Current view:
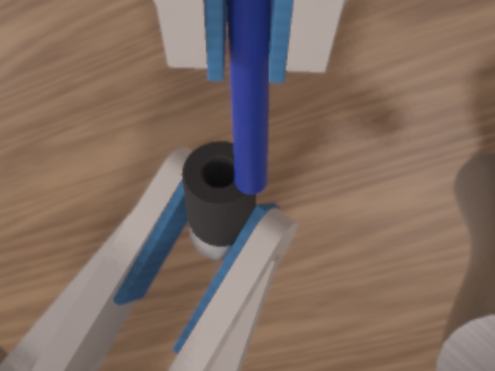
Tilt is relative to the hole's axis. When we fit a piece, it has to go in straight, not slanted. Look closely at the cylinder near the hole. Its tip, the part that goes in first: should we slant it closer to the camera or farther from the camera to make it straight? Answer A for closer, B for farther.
B
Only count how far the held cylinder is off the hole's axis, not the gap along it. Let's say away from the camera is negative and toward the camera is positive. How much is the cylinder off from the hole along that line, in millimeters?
+3.2 mm
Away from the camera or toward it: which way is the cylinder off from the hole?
toward
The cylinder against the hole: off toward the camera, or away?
toward the camera
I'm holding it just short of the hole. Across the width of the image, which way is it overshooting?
To the right.
